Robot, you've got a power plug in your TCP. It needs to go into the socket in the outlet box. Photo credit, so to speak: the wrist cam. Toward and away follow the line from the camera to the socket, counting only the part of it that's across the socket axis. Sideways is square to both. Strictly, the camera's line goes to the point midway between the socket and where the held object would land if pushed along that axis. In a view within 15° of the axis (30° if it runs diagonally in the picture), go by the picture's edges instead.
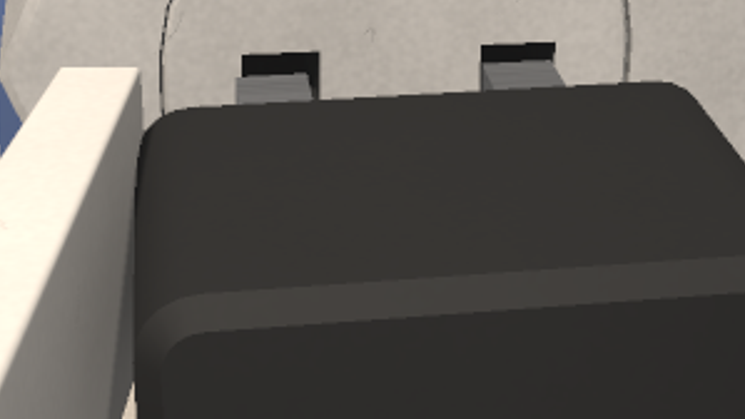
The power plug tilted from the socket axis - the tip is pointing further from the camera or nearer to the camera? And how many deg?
1° further
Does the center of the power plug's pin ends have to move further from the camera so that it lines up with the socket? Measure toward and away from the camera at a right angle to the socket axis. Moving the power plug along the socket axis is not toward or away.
Yes
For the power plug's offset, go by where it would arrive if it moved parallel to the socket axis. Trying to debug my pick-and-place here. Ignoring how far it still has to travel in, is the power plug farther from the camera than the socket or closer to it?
Closer
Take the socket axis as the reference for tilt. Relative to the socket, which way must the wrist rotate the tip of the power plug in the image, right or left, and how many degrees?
Left, 2 degrees
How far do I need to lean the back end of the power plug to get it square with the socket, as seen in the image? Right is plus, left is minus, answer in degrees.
2°
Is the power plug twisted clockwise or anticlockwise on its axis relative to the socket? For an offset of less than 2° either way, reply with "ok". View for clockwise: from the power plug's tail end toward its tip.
ok
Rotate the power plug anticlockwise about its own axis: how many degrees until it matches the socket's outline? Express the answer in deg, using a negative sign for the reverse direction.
-1
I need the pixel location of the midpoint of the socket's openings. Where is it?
(400, 72)
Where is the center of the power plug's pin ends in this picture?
(394, 87)
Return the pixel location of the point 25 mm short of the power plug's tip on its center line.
(436, 206)
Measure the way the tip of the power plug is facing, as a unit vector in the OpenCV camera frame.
[-0.15, -0.32, 0.94]
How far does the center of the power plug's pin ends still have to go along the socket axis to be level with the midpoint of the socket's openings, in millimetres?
4.4 mm
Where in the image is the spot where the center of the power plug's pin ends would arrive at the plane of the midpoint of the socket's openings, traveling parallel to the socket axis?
(386, 70)
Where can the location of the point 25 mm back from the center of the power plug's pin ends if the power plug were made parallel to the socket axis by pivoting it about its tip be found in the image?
(447, 206)
